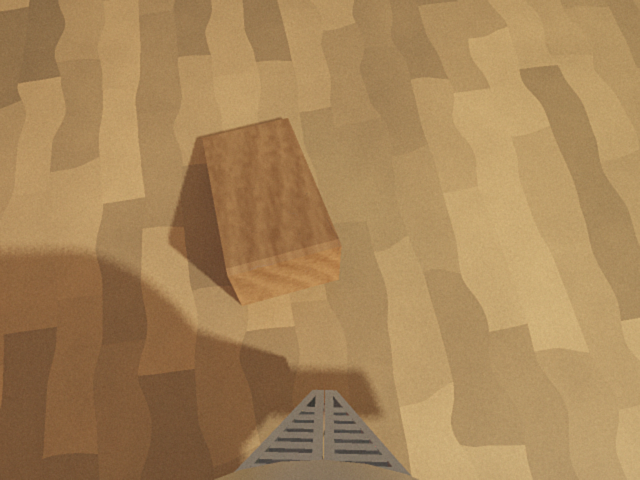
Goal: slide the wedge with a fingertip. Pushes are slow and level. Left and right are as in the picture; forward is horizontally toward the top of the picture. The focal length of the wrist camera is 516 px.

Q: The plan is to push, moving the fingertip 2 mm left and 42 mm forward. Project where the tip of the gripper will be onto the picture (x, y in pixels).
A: (316, 238)

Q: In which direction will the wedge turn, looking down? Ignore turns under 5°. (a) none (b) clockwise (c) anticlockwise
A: c
